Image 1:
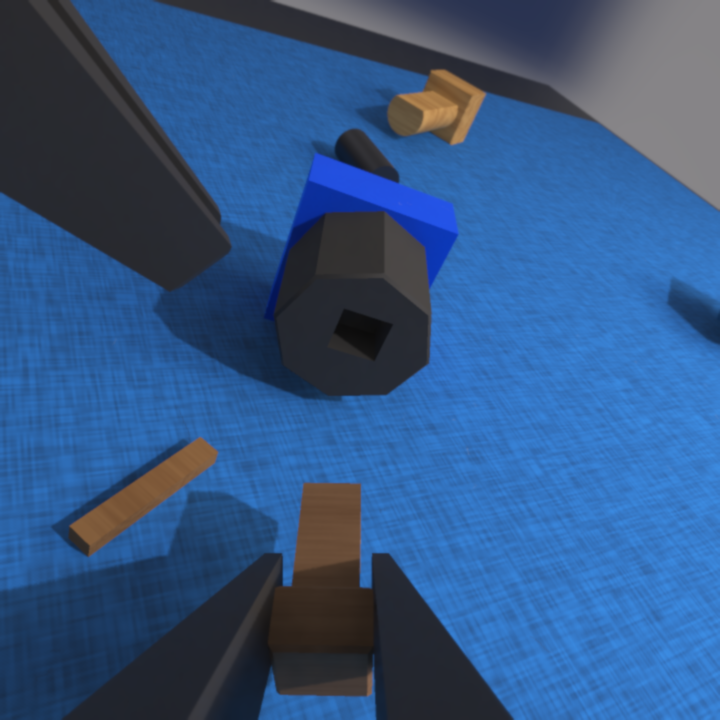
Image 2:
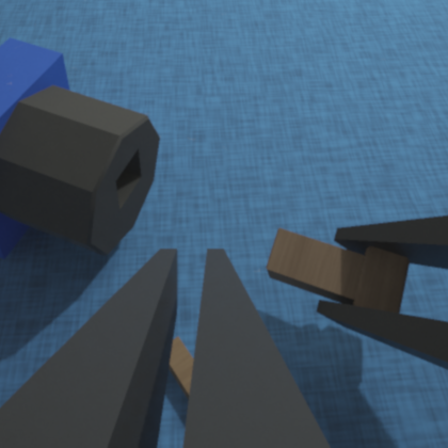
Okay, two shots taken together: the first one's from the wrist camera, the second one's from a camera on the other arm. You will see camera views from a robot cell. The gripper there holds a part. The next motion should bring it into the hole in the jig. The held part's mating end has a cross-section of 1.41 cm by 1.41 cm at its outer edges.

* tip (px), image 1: (333, 500)
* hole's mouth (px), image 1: (359, 335)
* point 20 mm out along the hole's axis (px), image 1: (357, 378)
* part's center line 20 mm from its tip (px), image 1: (328, 571)
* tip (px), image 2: (273, 252)
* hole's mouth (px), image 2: (129, 178)
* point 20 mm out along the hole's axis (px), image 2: (180, 197)
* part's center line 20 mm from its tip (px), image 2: (330, 272)
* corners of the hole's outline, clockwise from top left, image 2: (138, 148), (141, 176), (119, 209), (115, 181)
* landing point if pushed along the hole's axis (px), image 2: (130, 200)
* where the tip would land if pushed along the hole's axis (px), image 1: (344, 359)
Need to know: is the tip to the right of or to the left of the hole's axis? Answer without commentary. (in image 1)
left
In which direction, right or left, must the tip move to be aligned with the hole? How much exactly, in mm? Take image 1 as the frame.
4.3 mm right
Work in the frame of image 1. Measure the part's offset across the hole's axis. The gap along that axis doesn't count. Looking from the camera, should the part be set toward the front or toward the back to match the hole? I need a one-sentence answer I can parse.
It should be set toward the front.
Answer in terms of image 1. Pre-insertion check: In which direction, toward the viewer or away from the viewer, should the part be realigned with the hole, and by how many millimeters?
Toward the viewer, 10.1 mm
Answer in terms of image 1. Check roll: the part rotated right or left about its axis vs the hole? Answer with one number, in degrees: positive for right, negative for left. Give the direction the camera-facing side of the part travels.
-20
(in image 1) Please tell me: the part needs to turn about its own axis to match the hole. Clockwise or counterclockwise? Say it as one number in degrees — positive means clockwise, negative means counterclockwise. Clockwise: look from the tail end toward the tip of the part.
20
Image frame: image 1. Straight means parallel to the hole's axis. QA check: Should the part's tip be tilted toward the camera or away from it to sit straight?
The tip should be tilted 2° toward the camera.
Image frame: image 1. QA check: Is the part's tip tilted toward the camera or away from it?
The tip is tilted 2° away from the camera.
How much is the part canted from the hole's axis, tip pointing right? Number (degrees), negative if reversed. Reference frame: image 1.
-1
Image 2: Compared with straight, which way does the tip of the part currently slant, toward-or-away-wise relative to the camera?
Away from the camera
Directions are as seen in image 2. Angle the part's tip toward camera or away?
toward
